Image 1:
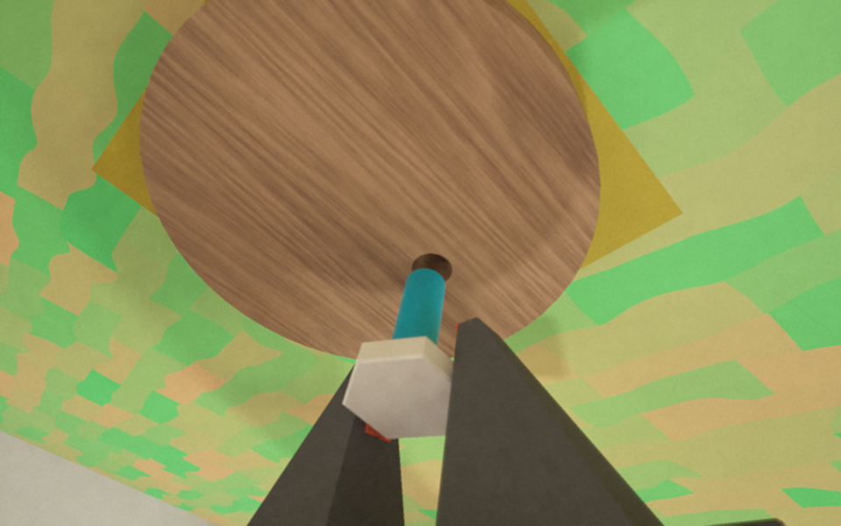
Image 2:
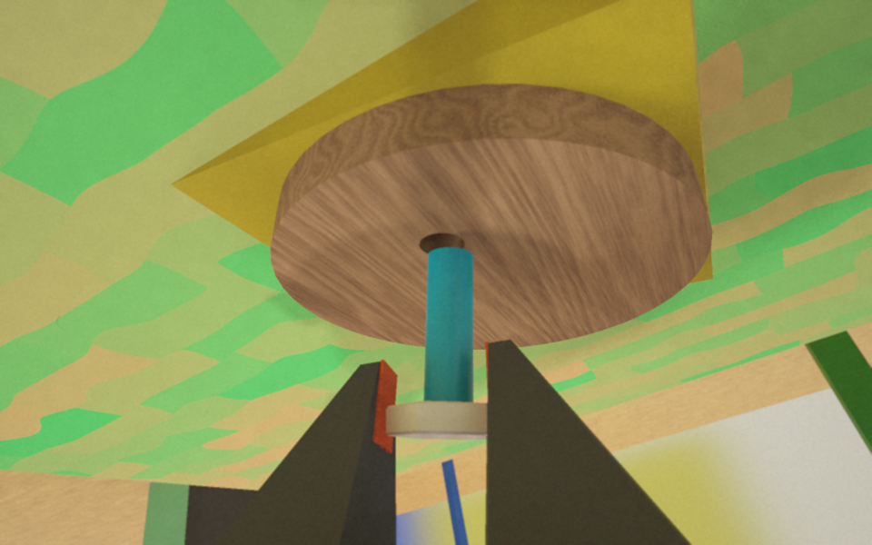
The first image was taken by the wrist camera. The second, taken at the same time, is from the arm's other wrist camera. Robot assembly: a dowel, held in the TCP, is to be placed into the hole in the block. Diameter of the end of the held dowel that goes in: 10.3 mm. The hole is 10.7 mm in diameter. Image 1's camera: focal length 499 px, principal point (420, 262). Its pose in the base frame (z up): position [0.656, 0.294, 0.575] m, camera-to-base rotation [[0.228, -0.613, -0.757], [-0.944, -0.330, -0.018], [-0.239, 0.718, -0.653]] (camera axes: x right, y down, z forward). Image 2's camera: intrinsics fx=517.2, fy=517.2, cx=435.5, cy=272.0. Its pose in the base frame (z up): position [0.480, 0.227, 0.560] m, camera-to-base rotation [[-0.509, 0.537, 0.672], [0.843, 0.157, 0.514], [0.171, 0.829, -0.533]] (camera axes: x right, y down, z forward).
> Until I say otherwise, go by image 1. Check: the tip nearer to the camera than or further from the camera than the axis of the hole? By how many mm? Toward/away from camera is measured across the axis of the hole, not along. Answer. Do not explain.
Further, 2.2 mm
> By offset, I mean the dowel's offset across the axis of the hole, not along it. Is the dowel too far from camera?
Yes
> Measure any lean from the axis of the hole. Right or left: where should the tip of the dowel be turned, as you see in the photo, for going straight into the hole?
left
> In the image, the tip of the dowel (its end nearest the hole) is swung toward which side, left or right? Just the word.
right
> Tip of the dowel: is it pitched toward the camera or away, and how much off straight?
Away, 7°
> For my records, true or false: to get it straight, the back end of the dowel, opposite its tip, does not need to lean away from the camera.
False
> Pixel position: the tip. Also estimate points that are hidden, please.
(425, 285)
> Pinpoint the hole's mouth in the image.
(432, 269)
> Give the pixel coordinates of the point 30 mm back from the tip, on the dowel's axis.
(409, 367)
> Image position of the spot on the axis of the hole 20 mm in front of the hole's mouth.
(424, 325)
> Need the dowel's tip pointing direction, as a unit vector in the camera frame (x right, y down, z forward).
[0.12, -0.53, 0.84]
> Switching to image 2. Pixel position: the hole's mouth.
(442, 245)
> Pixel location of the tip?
(450, 256)
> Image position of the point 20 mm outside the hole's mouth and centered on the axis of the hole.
(442, 325)
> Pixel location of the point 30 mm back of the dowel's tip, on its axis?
(448, 390)
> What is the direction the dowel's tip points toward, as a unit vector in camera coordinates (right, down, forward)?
[0.02, -0.94, 0.35]
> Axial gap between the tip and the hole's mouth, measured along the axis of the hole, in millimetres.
4.0 mm
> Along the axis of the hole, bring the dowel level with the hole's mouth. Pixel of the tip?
(450, 241)
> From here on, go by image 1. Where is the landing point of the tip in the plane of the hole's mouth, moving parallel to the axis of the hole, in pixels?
(426, 275)
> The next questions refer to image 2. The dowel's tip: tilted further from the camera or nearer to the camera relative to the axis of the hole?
Nearer
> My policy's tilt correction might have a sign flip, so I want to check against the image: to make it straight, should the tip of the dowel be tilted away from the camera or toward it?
The tip should be tilted away from the camera.
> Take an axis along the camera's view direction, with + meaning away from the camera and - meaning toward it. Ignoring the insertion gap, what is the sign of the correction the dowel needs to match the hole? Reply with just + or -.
+
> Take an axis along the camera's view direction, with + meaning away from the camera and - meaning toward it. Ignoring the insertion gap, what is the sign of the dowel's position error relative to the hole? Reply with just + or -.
-
